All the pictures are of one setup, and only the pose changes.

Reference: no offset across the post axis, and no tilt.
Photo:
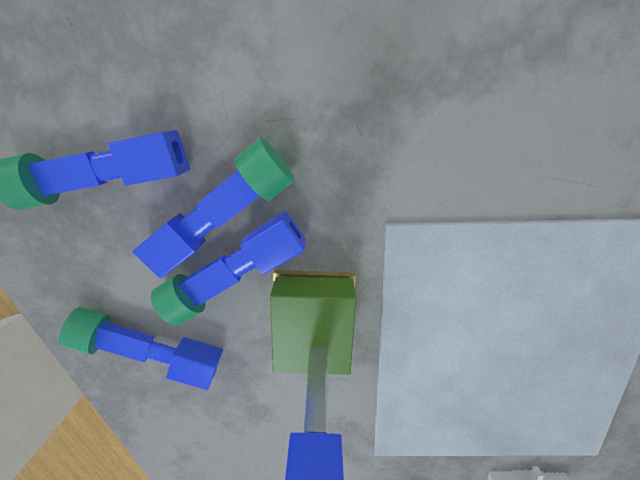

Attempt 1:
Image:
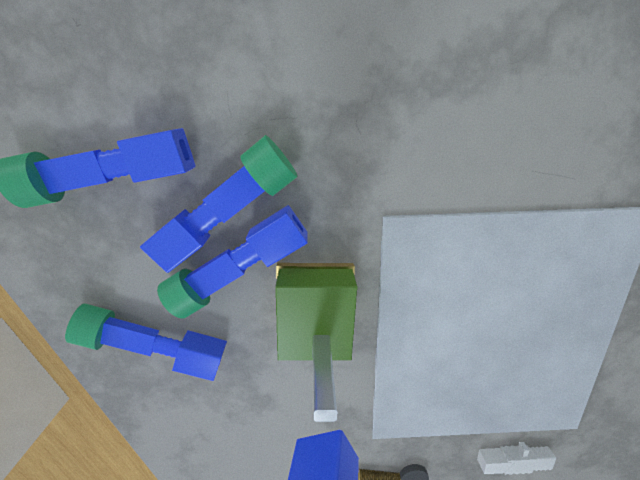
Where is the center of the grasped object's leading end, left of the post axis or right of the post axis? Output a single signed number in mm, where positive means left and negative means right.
0

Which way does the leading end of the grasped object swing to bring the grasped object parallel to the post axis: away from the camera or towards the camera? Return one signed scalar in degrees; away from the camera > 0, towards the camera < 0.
-0.9

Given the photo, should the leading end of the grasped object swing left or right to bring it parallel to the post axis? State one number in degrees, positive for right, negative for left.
-10.3

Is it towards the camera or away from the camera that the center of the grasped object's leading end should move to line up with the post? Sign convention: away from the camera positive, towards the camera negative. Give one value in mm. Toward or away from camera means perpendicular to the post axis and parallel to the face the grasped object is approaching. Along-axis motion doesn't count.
0

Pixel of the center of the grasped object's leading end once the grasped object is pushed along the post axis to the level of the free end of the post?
(325,415)

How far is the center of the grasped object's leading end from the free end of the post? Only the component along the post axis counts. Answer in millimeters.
13 mm

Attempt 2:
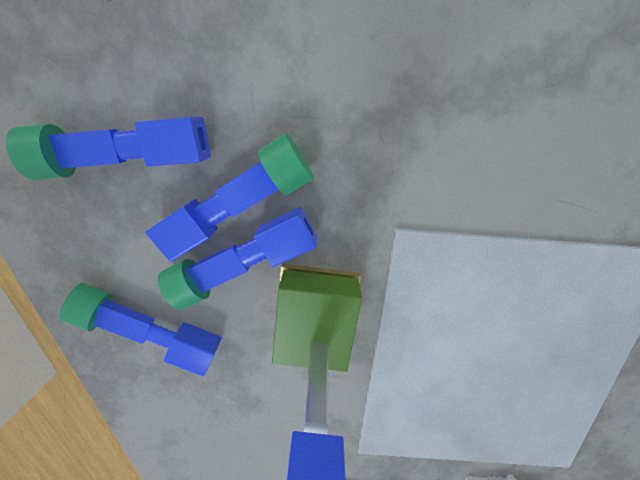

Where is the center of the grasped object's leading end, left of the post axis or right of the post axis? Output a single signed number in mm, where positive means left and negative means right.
0

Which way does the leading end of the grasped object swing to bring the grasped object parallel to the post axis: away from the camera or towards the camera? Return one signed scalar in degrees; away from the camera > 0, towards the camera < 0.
-0.5

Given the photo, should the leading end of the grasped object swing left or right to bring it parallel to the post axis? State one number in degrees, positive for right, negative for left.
-0.3

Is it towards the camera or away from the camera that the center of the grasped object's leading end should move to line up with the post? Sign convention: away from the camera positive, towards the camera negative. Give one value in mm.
0

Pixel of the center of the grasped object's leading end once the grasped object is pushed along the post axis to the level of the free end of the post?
(316,428)

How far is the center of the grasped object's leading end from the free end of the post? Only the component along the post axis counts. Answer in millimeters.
7 mm

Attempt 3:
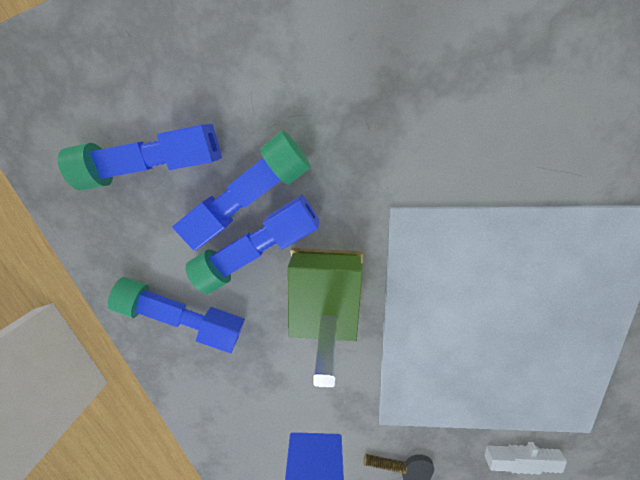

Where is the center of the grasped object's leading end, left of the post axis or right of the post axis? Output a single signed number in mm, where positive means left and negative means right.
1

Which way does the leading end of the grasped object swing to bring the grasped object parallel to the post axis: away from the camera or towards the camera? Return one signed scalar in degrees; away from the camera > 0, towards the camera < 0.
0.4

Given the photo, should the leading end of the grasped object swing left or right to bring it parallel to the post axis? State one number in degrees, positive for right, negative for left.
2.9

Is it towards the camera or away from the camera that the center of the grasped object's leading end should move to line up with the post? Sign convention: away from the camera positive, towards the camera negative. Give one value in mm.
-2

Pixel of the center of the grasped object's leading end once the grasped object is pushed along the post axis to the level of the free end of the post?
(320,384)

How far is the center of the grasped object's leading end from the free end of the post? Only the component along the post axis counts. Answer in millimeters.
28 mm

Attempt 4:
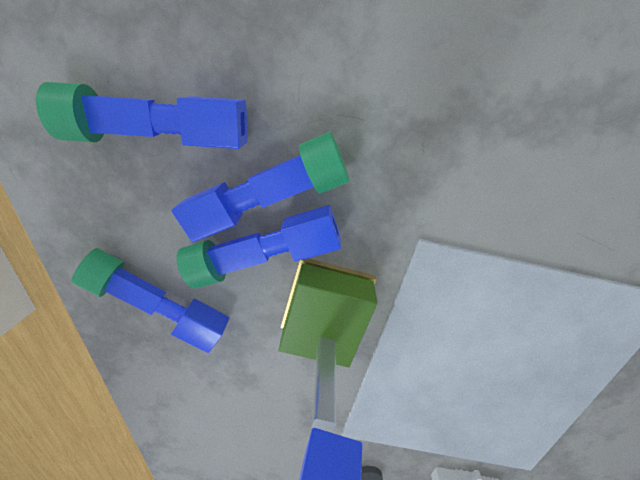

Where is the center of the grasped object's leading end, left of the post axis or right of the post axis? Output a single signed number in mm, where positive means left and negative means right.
-4

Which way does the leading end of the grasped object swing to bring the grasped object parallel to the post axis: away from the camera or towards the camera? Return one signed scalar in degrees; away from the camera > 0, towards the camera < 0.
-3.5

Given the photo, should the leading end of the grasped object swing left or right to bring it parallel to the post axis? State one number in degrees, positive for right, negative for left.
-7.3

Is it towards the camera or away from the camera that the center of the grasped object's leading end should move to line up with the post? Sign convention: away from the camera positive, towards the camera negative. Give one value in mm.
7

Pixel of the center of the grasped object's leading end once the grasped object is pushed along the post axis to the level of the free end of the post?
(333,415)

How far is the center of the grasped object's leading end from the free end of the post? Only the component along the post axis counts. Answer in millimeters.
12 mm

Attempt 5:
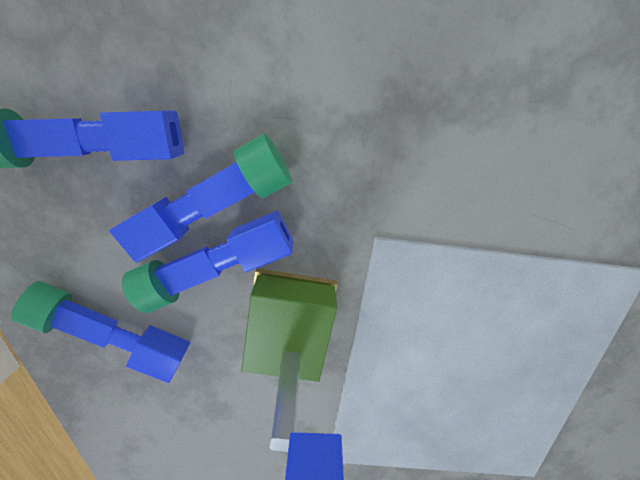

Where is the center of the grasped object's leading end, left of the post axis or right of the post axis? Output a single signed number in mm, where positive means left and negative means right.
-11

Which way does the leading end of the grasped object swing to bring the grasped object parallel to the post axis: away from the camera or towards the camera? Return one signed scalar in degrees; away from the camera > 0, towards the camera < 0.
-0.2

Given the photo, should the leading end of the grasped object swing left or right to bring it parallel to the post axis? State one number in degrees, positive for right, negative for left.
-2.0

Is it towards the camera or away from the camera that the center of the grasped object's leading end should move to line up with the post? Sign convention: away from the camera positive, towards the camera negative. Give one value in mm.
2

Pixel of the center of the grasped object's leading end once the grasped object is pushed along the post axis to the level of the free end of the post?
(315,442)

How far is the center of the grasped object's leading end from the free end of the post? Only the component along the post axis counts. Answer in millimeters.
2 mm

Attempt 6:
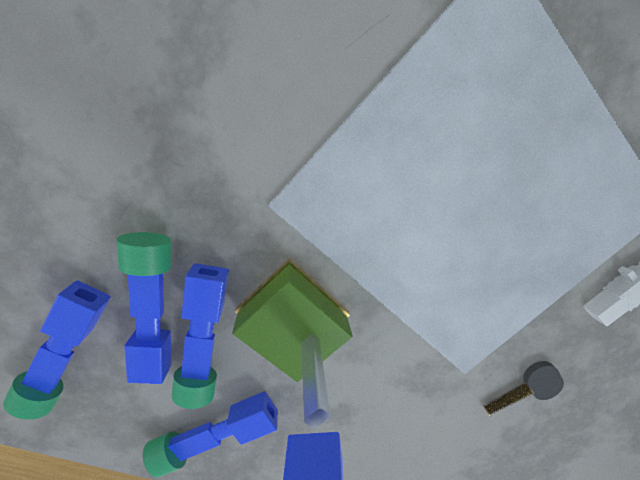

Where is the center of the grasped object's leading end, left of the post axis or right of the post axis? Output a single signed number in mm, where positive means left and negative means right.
1

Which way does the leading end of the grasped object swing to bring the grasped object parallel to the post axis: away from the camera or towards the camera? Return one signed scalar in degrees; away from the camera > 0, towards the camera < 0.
1.2

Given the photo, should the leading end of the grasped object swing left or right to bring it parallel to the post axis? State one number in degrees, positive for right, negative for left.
-5.8

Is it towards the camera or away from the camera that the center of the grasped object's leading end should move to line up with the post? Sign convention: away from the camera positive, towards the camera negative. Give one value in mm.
-4

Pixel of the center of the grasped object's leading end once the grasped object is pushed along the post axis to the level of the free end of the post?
(314,426)

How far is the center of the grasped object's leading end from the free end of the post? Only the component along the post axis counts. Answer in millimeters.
8 mm
